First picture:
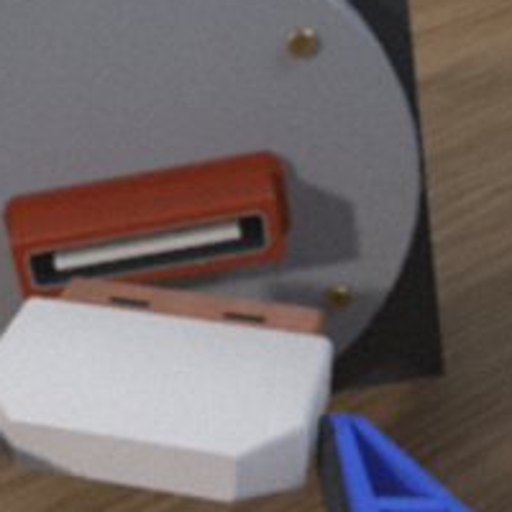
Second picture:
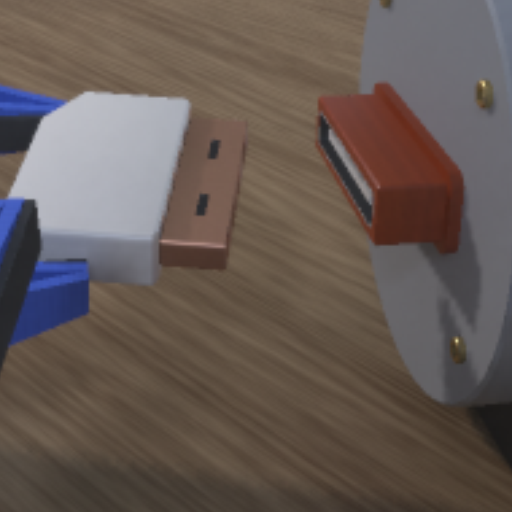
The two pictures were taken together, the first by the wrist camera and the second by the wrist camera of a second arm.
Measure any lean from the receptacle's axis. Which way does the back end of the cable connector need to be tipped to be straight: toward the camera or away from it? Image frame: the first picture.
The back end needs to be tipped toward the camera.
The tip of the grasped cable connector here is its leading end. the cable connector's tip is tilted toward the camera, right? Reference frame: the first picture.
yes
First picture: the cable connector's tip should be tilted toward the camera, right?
no
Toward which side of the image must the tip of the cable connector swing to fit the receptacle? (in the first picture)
Left
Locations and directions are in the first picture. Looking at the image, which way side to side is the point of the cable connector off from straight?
Right
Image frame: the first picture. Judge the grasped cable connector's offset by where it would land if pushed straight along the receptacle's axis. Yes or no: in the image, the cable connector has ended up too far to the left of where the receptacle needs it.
No
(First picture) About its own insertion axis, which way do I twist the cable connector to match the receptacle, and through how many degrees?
Counterclockwise, through 11 degrees.
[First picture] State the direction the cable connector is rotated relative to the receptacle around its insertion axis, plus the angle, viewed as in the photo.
clockwise, 11°
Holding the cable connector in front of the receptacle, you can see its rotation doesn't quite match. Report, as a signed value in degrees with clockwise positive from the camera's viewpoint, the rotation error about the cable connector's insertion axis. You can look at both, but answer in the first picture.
+11 degrees
